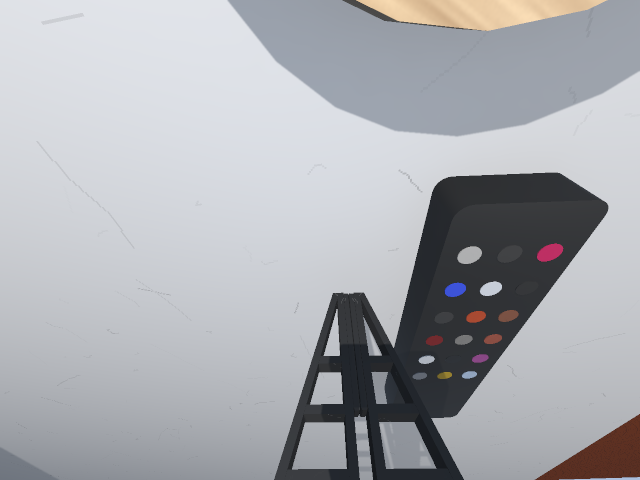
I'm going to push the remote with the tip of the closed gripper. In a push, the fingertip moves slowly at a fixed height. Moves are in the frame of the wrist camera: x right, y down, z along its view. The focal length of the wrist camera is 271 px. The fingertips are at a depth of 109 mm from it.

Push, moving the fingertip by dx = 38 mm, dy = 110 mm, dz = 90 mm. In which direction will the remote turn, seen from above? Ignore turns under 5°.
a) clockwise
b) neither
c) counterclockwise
b
